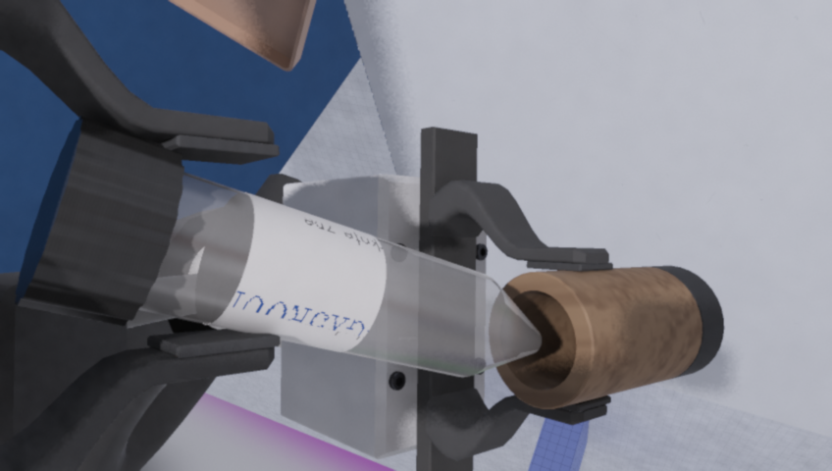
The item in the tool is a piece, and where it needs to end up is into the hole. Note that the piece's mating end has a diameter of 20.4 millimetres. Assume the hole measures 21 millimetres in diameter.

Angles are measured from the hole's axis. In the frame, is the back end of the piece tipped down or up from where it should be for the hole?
up
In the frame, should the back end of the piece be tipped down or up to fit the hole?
down
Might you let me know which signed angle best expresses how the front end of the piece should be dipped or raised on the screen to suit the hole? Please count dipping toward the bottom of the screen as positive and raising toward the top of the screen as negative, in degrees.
-16°
